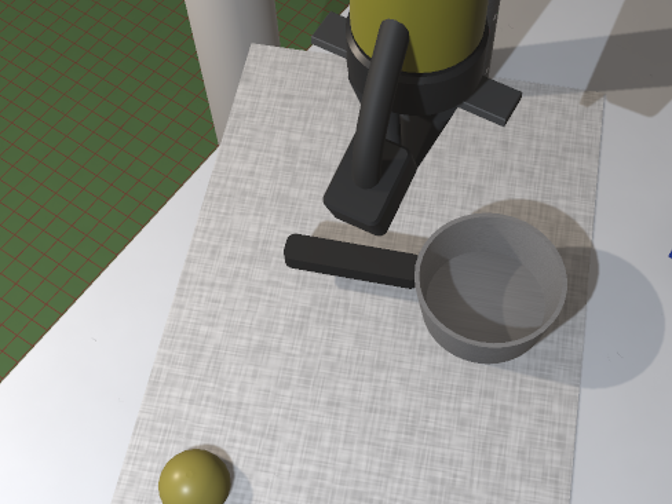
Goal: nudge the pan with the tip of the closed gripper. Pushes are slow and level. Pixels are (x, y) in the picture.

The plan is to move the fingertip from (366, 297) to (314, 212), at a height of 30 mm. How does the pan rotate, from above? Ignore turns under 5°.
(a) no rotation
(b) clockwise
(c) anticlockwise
b
